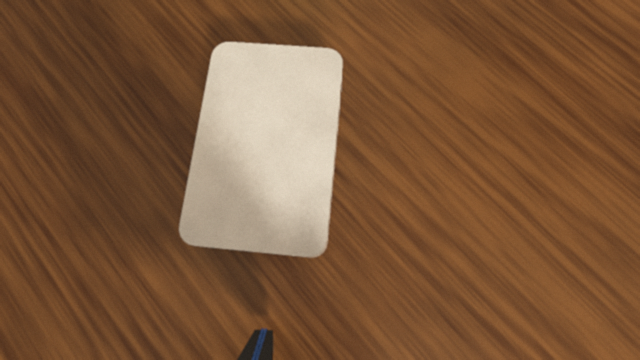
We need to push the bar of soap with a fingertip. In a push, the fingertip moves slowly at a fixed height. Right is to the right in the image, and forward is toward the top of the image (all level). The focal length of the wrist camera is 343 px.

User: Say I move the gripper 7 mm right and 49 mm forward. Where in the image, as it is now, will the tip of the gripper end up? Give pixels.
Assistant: [287, 202]

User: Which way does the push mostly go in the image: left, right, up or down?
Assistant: up

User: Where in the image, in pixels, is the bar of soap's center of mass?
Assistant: [270, 150]

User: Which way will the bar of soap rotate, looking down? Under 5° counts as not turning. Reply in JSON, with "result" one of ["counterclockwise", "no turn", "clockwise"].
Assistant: {"result": "counterclockwise"}

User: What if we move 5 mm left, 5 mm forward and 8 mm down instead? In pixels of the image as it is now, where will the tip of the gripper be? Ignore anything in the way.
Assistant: [256, 317]

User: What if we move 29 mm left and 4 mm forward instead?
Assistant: [188, 322]

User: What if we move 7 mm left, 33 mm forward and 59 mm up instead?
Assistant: [185, 229]

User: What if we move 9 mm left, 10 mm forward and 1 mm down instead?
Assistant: [243, 305]

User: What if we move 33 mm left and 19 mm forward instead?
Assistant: [181, 282]
